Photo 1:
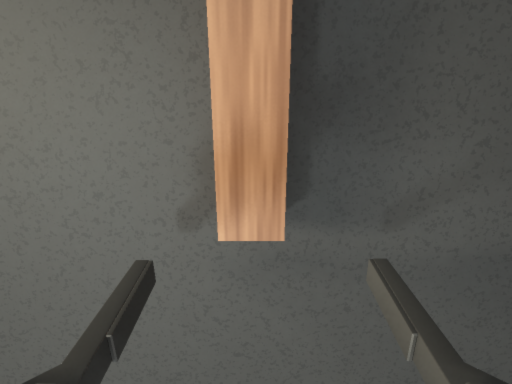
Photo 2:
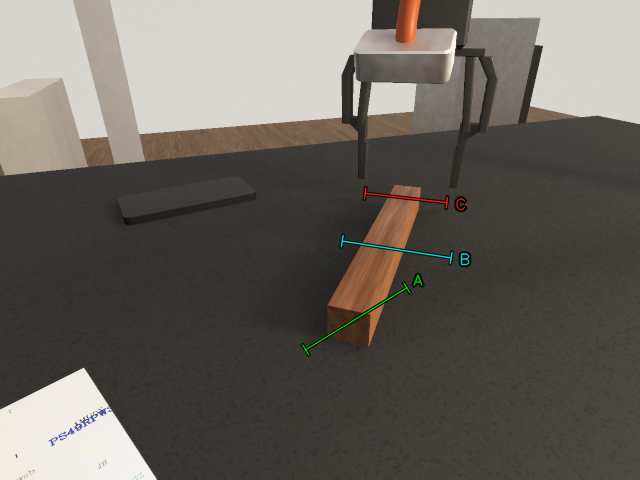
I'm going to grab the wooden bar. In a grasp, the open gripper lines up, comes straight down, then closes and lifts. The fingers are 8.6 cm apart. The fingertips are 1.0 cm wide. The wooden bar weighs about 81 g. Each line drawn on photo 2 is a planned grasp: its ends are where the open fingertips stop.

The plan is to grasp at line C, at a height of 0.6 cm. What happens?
The fingers miss it, and close on air.
